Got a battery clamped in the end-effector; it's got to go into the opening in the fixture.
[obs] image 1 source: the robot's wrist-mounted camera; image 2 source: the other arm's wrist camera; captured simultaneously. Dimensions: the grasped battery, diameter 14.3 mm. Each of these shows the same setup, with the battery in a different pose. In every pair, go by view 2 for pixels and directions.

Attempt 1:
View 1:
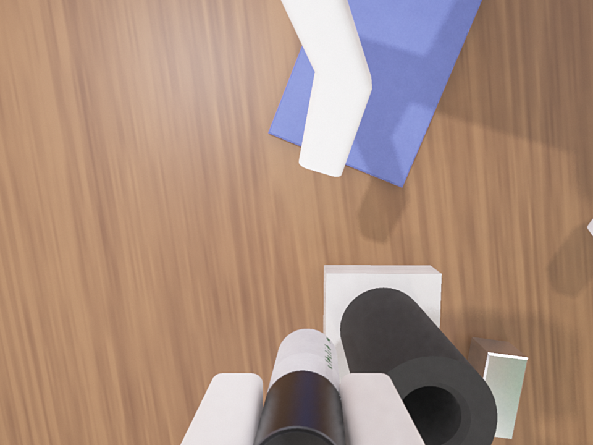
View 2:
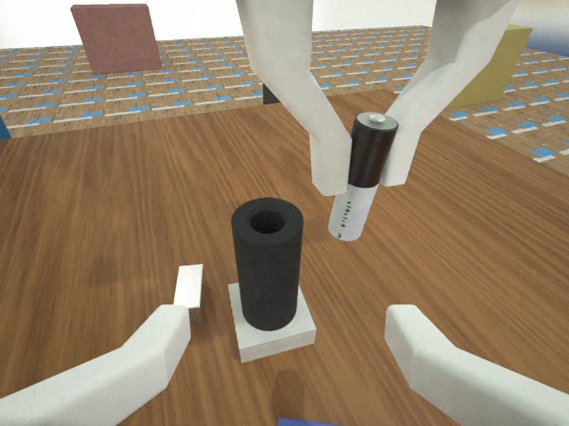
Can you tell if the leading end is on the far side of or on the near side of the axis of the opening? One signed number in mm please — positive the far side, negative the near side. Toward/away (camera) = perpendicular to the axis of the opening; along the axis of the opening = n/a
-3.5

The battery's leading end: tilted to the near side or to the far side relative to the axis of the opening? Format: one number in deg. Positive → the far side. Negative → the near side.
+2

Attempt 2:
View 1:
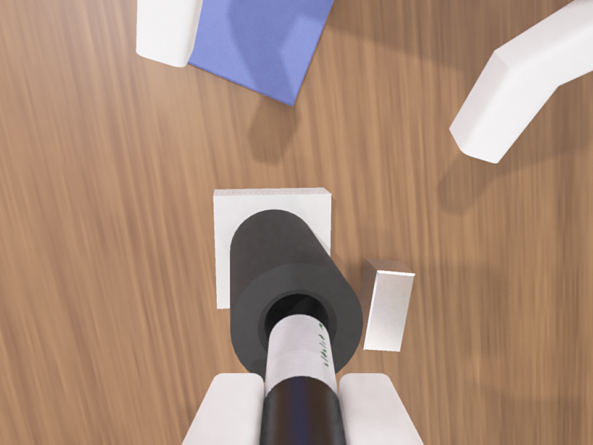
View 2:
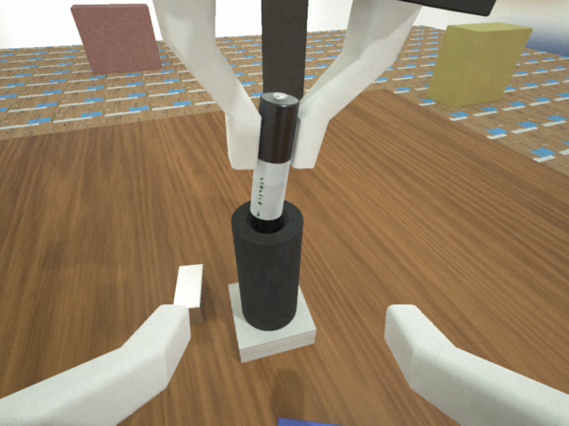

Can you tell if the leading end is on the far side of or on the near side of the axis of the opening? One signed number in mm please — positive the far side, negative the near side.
+2.3

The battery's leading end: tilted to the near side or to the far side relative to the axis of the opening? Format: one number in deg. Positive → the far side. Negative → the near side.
-2

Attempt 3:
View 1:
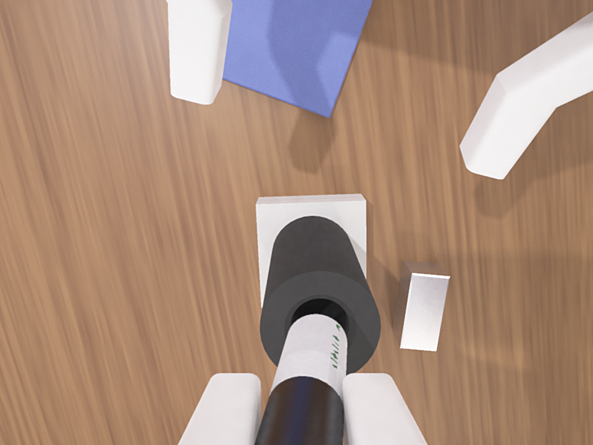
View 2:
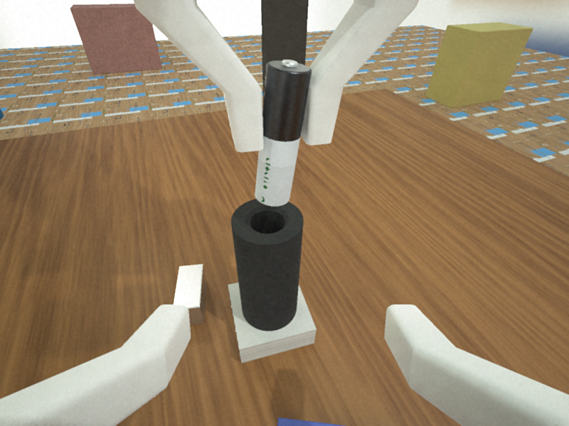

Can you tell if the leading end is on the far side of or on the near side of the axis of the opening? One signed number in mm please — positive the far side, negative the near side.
-3.3

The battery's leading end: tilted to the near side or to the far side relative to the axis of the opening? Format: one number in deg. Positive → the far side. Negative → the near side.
-1

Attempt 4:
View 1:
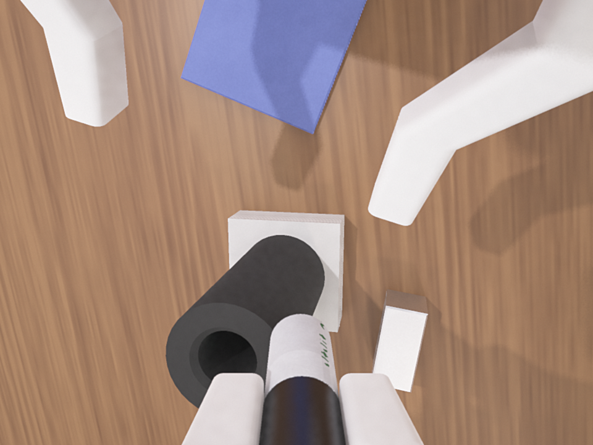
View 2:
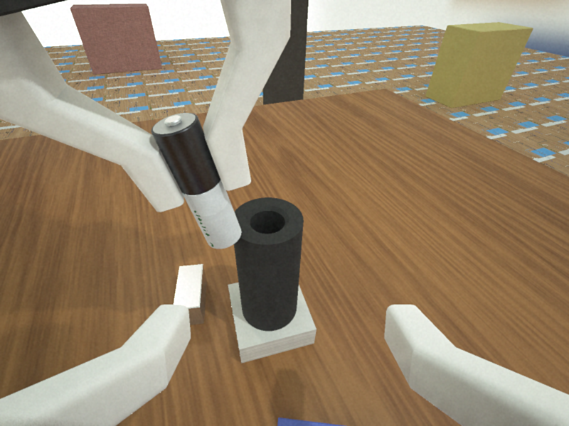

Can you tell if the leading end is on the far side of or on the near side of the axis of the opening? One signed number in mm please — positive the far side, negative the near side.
-12.0

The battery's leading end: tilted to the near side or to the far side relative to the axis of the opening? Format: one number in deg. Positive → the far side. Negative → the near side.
+2
